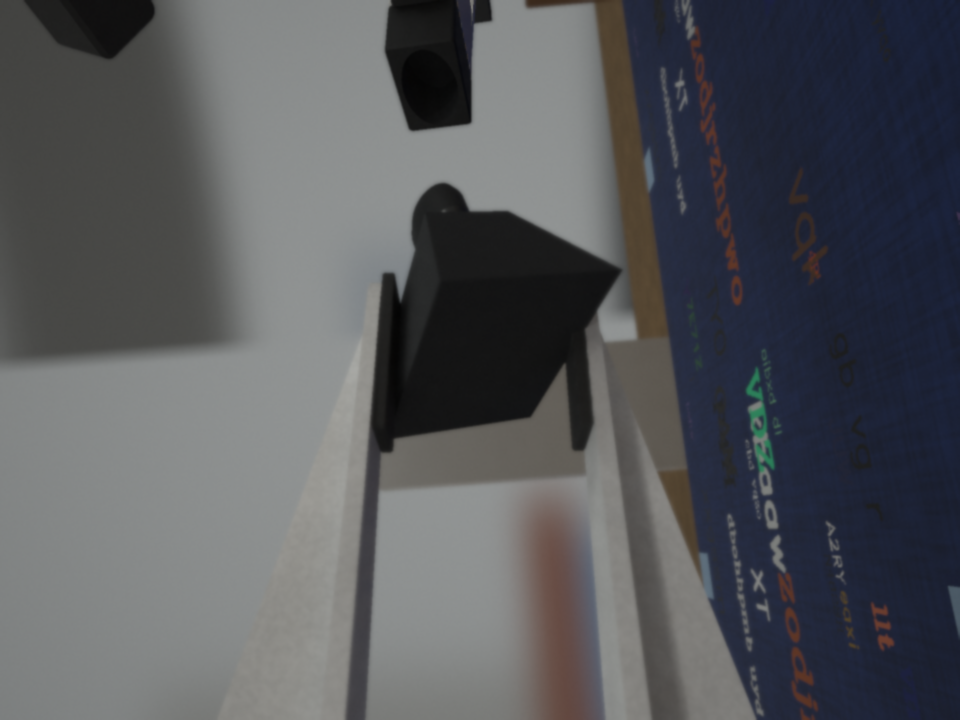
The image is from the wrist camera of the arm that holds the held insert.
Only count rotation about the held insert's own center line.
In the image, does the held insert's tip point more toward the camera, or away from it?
Away

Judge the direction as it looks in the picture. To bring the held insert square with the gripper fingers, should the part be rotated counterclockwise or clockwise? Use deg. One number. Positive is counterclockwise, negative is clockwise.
17

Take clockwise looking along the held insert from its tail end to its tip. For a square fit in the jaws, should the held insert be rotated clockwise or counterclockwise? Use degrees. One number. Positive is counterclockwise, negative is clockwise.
17
